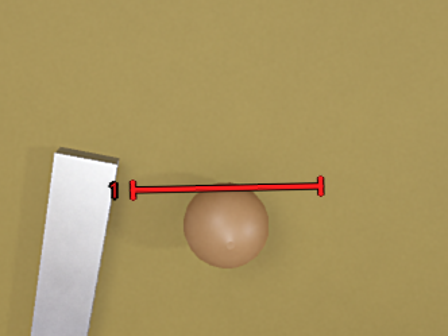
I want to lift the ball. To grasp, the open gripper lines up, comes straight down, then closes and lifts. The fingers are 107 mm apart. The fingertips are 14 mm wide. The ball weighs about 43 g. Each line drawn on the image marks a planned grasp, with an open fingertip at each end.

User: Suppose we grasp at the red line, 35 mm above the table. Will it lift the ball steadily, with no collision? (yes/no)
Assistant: no
